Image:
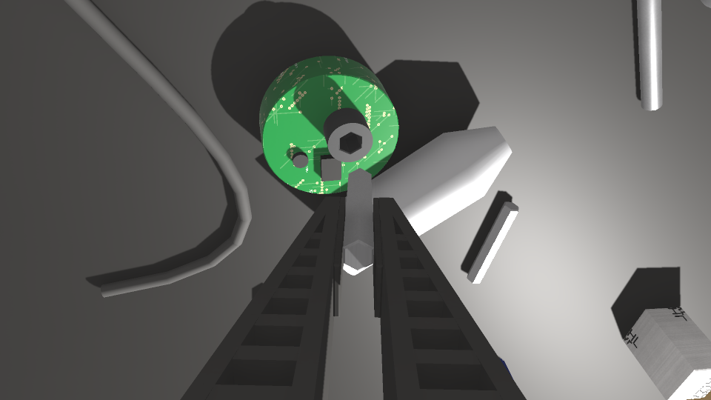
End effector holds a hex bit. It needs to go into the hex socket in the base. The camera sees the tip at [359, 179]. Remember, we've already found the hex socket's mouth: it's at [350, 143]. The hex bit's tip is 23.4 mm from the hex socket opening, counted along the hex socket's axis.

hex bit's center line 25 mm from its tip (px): [359, 210]
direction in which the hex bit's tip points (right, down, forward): [0.01, -0.39, 0.92]
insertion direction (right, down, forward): [-0.20, -0.61, 0.77]
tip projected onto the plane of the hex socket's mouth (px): [346, 142]
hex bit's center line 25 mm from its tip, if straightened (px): [377, 229]
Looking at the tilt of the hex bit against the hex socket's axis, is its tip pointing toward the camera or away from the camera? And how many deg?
18° away
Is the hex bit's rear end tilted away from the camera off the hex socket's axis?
no
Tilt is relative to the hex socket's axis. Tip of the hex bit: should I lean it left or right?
Left.
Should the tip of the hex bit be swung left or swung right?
It should be swung left.
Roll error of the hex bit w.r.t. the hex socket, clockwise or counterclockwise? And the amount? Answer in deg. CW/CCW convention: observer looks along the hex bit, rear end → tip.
0°
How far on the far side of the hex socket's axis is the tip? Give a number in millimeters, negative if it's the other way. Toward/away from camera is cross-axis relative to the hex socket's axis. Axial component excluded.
-1.0
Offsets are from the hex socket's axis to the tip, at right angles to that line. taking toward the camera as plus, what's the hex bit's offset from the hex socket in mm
+1.0 mm
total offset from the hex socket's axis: 1.6 mm
